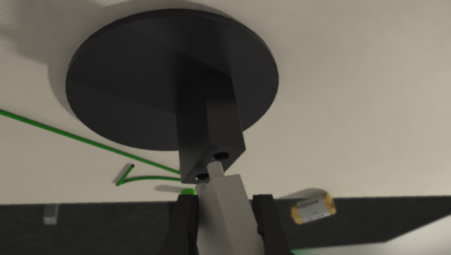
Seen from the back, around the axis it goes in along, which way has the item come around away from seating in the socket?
Counterclockwise

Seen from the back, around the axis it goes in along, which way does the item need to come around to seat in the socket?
Clockwise

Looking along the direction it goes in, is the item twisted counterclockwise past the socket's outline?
Yes.

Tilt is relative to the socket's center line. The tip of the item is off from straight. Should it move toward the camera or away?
away

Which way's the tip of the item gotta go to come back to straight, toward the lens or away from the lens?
Away

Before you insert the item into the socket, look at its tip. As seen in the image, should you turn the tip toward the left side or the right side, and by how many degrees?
The right side, 8 degrees

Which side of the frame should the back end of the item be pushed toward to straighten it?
Left

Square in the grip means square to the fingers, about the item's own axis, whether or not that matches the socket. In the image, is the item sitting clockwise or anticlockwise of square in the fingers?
clockwise

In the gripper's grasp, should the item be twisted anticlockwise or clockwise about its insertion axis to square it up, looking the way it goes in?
Anticlockwise

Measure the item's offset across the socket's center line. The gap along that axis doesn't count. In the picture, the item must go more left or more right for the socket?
More right
